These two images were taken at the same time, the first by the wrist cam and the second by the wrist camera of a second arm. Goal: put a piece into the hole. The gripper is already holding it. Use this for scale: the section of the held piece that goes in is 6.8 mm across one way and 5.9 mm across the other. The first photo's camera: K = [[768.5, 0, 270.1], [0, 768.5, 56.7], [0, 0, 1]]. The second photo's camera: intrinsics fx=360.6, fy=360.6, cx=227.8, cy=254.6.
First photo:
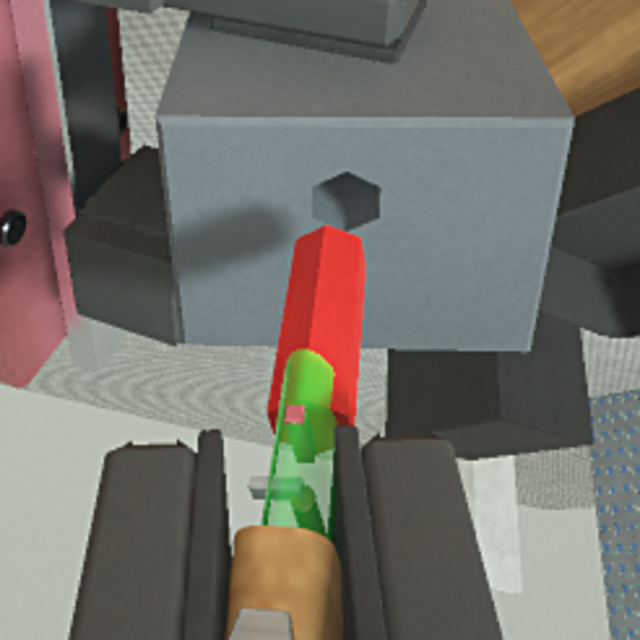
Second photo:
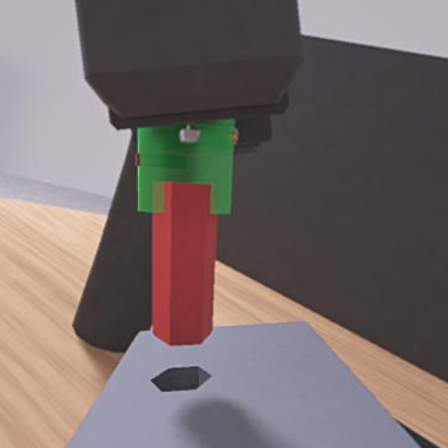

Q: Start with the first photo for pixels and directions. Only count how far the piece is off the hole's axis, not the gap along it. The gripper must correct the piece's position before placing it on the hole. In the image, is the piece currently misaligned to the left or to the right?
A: To the left

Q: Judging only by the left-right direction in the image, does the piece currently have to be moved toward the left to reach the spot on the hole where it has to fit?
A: No

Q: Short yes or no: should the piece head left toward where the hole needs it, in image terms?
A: No

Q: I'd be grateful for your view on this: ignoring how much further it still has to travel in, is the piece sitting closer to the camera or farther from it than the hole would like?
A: farther

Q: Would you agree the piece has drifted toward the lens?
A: No

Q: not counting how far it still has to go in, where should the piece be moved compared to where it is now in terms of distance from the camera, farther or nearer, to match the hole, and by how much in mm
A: nearer, 0.7 mm

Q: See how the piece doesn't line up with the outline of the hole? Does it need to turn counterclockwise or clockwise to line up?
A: clockwise

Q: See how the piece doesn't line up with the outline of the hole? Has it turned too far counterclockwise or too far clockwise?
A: counterclockwise

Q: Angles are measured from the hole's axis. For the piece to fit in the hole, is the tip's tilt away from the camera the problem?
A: No

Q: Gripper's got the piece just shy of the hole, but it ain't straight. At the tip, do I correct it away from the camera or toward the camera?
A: Away

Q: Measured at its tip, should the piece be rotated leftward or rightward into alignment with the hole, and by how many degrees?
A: Leftward, 7°
